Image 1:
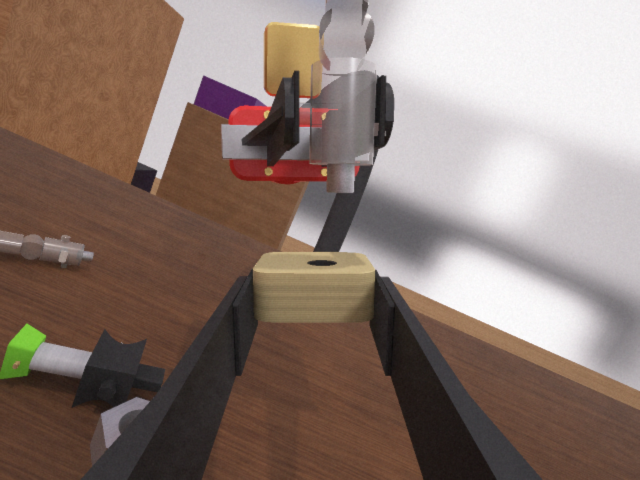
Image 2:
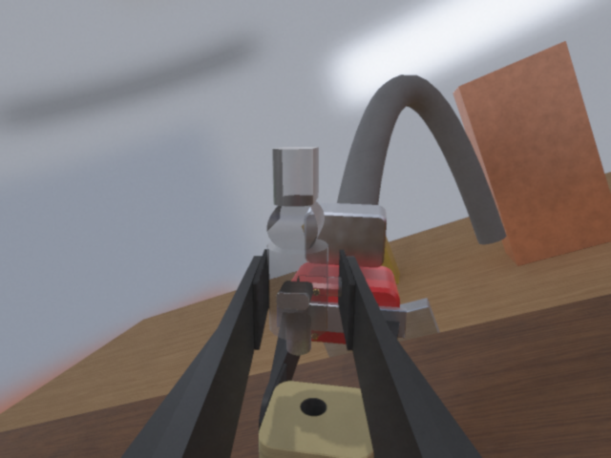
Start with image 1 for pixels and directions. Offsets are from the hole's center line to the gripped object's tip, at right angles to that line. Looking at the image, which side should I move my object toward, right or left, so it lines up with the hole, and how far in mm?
Left, 5.8 mm
